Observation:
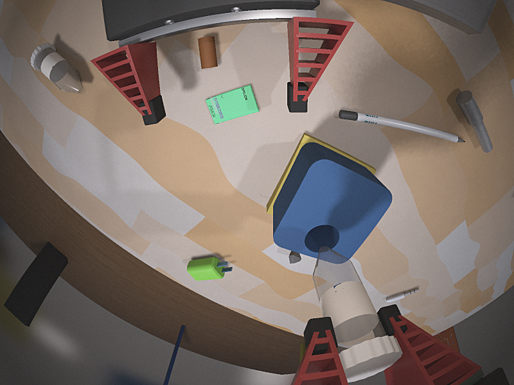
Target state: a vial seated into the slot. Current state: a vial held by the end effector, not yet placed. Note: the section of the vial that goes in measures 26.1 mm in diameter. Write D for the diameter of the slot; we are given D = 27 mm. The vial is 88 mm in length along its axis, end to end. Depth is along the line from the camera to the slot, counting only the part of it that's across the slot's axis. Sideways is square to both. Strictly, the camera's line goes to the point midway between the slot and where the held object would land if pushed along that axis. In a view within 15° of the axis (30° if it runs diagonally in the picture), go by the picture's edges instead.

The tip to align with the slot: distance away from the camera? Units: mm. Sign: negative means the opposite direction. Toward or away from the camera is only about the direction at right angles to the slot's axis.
2.0

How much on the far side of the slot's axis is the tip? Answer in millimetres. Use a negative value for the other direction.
-2.0

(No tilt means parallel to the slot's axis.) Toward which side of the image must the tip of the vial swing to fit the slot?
Right

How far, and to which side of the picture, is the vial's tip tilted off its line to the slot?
5° to the left

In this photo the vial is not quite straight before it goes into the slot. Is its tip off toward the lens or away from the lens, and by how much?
Away from the lens, 2°

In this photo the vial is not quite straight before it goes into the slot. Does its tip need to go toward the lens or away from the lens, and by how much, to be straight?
Toward the lens, 2°

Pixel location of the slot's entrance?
[322, 239]

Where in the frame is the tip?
[323, 249]

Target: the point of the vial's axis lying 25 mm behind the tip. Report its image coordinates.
[333, 274]

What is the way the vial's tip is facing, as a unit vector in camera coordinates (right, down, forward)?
[0.00, -0.40, 0.92]

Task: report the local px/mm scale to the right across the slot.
1.3

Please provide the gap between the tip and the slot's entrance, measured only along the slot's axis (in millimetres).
13.1

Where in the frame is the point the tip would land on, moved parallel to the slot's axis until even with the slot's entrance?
[320, 237]
